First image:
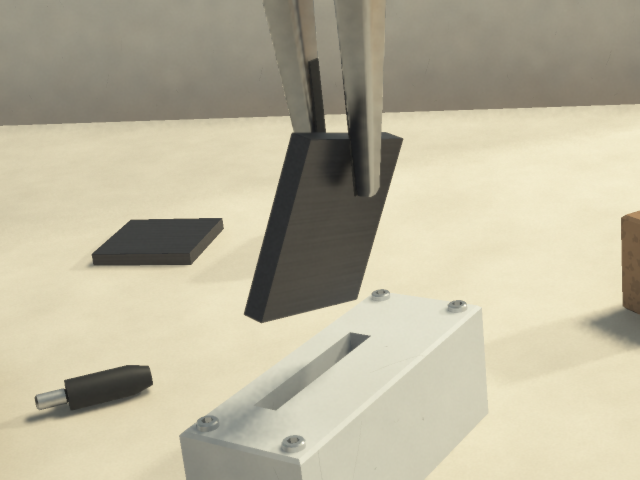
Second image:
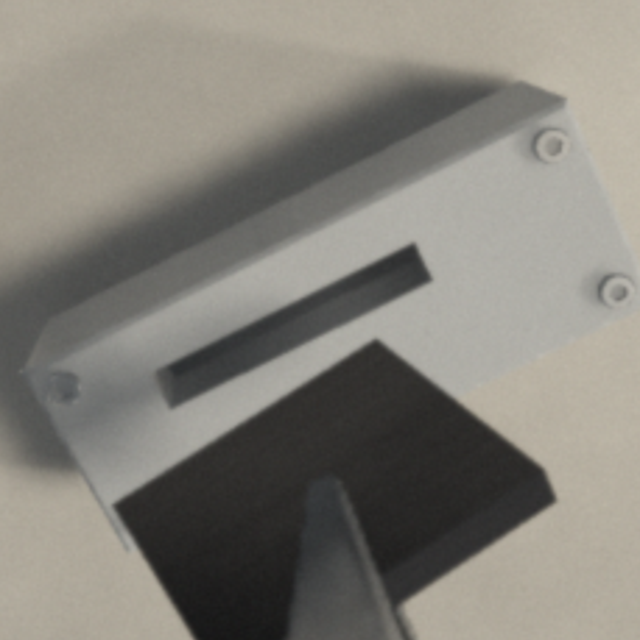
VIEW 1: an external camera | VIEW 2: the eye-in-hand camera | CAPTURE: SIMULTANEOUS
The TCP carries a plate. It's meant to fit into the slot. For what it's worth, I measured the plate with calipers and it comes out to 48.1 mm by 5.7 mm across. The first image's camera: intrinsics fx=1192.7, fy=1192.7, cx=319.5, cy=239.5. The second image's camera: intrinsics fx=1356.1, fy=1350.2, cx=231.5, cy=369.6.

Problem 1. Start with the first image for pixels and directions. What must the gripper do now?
Tilt the plate's tail end 21 deg left and 4 deg toward the camera, pivoting on its leading end. Move the plate 1.2 mm right and 12.3 mm away from the camera. Then slide it straight in.
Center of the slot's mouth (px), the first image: (315, 368)
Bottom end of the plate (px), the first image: (303, 307)
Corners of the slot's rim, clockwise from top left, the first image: (253, 405), (349, 332), (371, 335), (275, 410)
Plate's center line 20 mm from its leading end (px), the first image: (323, 236)
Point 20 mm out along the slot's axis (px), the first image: (307, 303)
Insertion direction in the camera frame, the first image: [0.10, 0.94, 0.33]
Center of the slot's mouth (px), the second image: (290, 327)
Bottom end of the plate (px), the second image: (252, 433)
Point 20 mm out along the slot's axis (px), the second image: (295, 360)
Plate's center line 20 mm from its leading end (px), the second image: (304, 490)
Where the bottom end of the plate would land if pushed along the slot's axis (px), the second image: (250, 386)
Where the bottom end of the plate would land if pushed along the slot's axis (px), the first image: (313, 388)
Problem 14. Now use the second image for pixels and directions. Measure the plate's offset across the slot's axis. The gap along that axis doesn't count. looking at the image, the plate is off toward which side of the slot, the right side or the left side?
the left side
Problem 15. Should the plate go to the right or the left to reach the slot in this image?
The right
